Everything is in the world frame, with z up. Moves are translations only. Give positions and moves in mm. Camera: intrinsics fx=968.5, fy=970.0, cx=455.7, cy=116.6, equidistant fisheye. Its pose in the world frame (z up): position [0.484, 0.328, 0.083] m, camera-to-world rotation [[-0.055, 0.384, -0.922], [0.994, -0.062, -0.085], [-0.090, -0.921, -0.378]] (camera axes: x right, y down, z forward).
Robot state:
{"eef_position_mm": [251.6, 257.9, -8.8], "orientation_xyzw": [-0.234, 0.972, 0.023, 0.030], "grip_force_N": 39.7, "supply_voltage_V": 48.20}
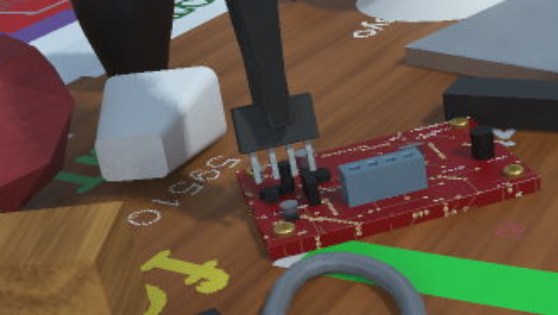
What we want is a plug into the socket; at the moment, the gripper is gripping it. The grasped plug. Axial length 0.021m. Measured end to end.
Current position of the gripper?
[251.6, 257.9, -8.8]
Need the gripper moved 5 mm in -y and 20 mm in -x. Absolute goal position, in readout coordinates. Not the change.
[231.6, 252.9, -8.8]
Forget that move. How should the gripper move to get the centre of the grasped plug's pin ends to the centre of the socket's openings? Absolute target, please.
[240.7, 282.2, -10.8]
